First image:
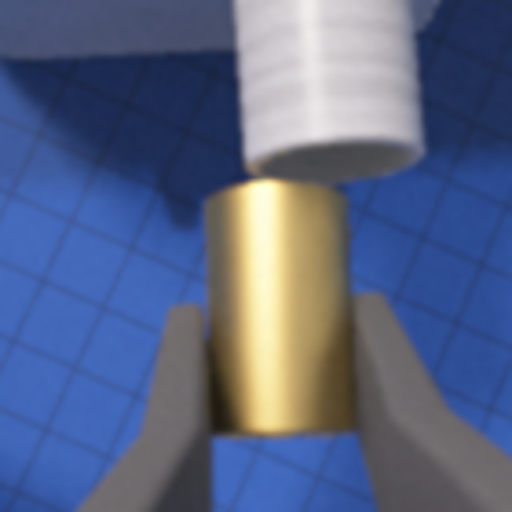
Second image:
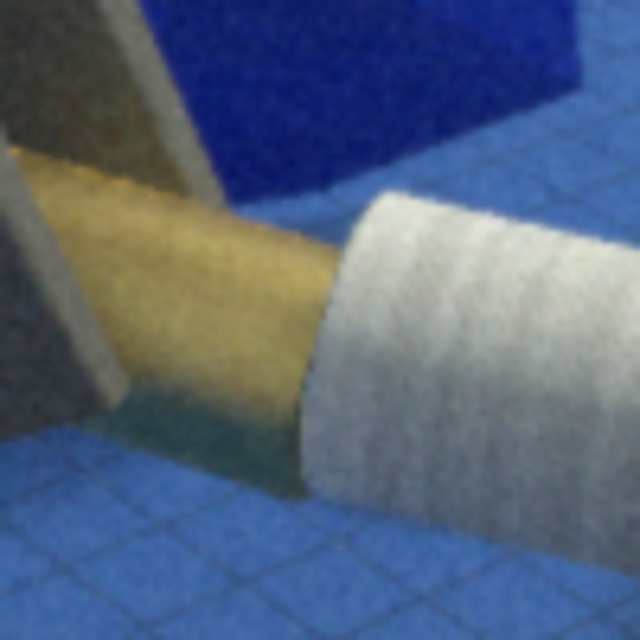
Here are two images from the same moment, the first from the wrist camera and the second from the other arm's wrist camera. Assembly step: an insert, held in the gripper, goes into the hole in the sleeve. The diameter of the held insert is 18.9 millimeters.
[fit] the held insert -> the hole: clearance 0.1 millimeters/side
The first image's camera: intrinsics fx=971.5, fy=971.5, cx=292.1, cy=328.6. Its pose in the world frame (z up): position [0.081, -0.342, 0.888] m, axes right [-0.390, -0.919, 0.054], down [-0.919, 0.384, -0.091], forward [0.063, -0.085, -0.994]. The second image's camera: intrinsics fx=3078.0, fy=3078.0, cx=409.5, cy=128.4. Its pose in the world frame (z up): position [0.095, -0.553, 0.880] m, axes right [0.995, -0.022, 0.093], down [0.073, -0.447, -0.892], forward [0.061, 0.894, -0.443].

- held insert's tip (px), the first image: (277, 203)
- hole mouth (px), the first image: (335, 164)
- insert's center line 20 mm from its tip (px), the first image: (281, 354)
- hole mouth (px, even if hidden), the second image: (352, 343)
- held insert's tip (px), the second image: (337, 381)
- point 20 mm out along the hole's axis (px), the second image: (89, 279)
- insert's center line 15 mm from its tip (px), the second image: (152, 322)
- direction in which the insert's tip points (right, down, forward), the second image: [0.93, 0.27, -0.25]
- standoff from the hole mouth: 2.9 mm
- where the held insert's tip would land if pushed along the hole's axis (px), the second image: (373, 390)
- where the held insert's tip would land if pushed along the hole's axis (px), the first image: (275, 182)
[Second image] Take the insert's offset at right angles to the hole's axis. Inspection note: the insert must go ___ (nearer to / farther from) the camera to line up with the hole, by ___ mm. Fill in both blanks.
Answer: Nearer to, 10.1 mm
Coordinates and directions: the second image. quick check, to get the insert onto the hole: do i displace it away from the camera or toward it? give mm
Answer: toward the camera, 10.1 mm
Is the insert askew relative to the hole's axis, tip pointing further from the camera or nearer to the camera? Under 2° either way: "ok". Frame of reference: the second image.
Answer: ok
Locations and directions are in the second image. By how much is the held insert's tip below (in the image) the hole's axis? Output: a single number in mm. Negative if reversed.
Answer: 2.9
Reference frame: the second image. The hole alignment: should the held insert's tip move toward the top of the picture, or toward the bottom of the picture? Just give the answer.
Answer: up
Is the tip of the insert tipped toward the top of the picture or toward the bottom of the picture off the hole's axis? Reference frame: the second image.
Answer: down
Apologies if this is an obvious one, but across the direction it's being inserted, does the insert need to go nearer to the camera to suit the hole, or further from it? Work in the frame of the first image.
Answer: nearer
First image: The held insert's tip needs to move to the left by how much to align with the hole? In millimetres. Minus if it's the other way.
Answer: -7.7
